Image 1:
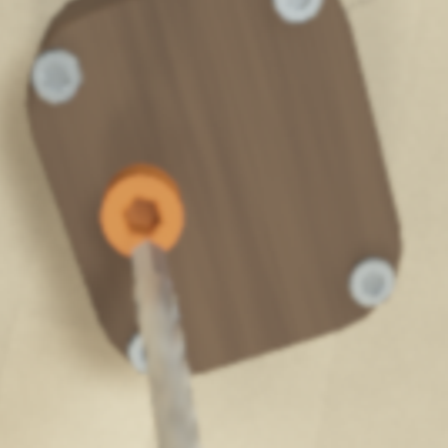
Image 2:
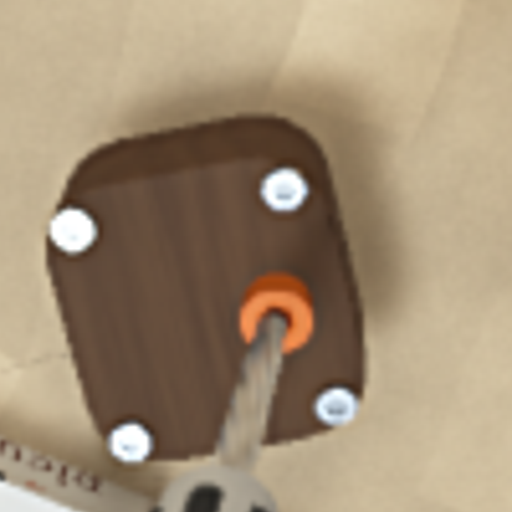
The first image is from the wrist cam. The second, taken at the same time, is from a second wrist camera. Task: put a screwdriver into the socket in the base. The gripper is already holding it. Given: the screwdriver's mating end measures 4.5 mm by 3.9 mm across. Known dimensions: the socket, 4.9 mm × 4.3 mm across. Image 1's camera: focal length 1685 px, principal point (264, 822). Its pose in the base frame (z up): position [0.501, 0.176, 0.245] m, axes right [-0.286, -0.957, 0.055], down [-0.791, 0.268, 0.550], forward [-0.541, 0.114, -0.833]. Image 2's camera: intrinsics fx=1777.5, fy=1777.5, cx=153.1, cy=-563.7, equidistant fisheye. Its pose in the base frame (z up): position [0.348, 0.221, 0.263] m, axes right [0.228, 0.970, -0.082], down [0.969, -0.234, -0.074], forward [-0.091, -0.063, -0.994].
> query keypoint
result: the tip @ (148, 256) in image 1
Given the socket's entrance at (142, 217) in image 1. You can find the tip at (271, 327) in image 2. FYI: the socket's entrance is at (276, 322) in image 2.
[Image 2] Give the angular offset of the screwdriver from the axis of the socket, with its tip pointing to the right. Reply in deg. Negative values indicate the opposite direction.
3

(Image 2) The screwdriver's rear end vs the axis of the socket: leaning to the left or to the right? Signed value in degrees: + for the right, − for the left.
-3

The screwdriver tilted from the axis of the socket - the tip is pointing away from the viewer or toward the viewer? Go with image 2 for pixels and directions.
Away

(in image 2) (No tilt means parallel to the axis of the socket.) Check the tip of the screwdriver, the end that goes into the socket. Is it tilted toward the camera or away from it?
Away from it

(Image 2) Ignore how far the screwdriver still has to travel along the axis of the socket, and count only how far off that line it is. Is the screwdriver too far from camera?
No

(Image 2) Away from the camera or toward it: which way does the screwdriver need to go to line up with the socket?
away

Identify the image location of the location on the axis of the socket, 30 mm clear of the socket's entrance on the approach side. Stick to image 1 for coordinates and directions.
(140, 286)

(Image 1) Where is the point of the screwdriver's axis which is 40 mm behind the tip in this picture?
(174, 415)

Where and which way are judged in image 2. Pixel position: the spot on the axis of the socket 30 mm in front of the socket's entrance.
(272, 416)

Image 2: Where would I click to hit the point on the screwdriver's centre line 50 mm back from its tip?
(238, 447)

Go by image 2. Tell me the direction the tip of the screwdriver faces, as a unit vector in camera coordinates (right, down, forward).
[0.14, 0.22, 0.97]

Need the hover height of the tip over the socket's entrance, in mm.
8 mm

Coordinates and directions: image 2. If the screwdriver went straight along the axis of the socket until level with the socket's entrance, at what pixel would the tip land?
(272, 305)

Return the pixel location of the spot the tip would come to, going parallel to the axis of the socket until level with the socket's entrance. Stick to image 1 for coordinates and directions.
(148, 239)

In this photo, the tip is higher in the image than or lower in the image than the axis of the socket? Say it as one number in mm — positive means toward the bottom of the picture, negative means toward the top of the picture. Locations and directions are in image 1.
3

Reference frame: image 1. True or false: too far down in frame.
True

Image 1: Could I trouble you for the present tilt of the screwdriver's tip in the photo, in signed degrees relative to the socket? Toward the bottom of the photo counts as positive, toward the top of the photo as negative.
-8°
